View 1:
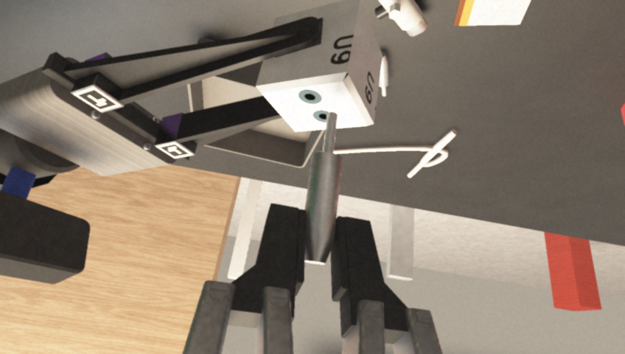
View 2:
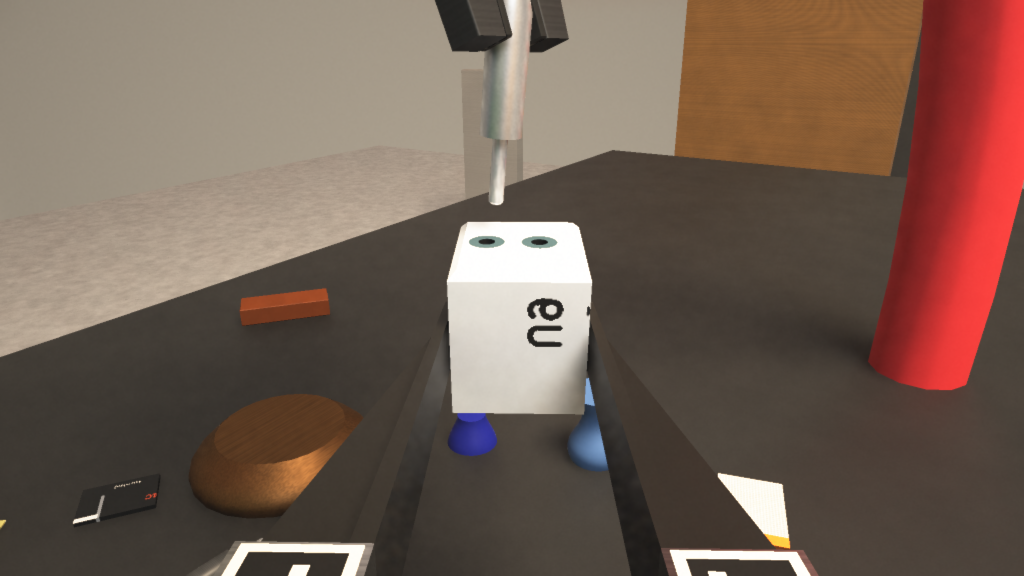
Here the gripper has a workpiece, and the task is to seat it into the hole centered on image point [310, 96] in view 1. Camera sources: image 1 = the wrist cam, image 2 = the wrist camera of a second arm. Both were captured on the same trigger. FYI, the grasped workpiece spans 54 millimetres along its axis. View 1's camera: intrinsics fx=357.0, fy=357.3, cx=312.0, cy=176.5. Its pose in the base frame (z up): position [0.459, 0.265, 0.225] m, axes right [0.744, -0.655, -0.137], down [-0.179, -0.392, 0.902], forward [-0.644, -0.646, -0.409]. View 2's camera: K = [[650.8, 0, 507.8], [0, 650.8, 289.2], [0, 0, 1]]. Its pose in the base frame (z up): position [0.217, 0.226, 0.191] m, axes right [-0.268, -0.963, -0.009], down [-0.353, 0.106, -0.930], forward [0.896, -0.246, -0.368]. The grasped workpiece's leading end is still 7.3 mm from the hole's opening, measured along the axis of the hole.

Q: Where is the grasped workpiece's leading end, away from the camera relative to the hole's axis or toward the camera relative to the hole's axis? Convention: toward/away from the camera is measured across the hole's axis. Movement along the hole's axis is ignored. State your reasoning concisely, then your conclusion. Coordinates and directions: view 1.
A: View 1: tip at (332, 113), hole at (310, 96)
View 2: tip at (495, 203), hole at (486, 241)
Let g be the gap along the axis, d the offset away from view 1's camera, and s the offset to the right in view 1
s ≈ 9.6 mm
In view 1 it looks 3.9 mm out along the axis: 0.82 g + 0.57 d - 0.02 s = 3.9
In view 2 it looks 2.5 mm across the axis (right is positive): 0.84 d + 0.55 s = 2.5
Solving: g = 7.3 mm, d = -3.3 mm
Final answer: Toward

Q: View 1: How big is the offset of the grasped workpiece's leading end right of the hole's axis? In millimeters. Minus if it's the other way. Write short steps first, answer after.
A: Tip at (332, 113), hole at (310, 96)
Gap along the axis ≈ 7.3 mm
Pushed straight in, it lands at (335, 97)
Its miss has a component of 25.2 px right
Scale that way ≈ 2.61 px/mm
Offset = 25.2 / 2.61 = 9.7 mm
Final answer: 9.7

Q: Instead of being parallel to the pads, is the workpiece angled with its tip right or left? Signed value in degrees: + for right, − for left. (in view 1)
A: 0

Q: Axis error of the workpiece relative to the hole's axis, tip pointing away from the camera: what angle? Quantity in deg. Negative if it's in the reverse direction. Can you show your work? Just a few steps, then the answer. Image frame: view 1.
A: If it were straight, the workpiece would be seen about 57° from end-on
It's seen about 61° from end-on
Its tail end leans 61 - 57 = 4° away from the camera, so its tip points toward the camera
Final answer: -4

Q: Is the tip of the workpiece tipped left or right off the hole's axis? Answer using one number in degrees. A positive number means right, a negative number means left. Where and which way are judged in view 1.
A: -3
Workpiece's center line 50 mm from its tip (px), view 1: (316, 248)
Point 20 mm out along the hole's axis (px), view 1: (300, 142)
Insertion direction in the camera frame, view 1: [0.18, -0.91, 0.38]
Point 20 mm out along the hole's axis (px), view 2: (485, 165)
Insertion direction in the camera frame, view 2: [0.00, 0.91, 0.42]
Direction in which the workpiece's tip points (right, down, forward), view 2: [-0.08, 0.91, 0.40]
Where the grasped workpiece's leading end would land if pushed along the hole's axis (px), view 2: (495, 229)

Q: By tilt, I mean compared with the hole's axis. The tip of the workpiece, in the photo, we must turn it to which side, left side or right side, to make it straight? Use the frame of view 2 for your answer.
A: right
